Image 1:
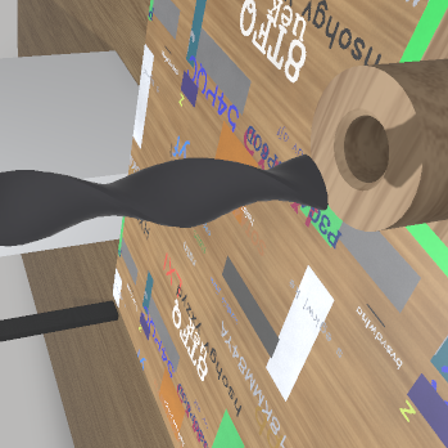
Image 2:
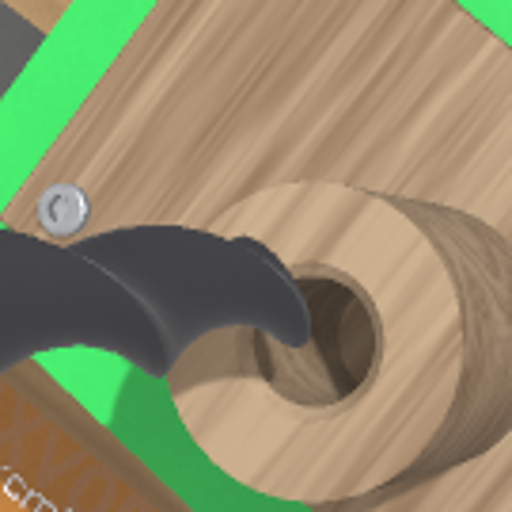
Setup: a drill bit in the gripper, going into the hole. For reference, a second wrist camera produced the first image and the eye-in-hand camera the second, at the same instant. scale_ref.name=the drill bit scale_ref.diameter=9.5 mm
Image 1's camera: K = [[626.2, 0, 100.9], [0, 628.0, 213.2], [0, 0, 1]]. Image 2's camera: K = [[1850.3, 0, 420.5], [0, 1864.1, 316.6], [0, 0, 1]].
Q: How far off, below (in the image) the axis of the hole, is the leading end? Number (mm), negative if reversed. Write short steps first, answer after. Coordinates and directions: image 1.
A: Leading end at (313, 181), hole at (359, 150)
Gap along the axis ≈ 8.2 mm
Pushed straight in, it lands at (361, 175)
Its miss has a component of 25.4 px down in the image
Scale that way ≈ 6.77 px/mm
Offset = 25.4 / 6.77 = 3.8 mm
Answer: 3.8
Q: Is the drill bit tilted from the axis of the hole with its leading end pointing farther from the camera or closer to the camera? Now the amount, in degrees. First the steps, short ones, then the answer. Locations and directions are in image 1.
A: Leading end at (313, 181)
30 mm back along its center line: (117, 199)
If it were straight, that would be at (117, 208)
The difference has a component of 0.6 px closer to the camera
At about 2.19 px/mm, that's 0.6 / 2.19 = 0.3 mm
Its tail end leans asin(0.3 / 30) = 1° that way, so its leading end points farther from the camera
Answer: Farther, 1 deg
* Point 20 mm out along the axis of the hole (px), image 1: (238, 165)
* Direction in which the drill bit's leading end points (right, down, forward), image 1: [0.96, -0.09, 0.27]
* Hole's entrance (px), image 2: (308, 341)
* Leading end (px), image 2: (269, 291)
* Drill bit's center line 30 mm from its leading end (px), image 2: (74, 308)
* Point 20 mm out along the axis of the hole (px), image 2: (204, 346)
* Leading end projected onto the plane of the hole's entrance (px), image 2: (308, 292)
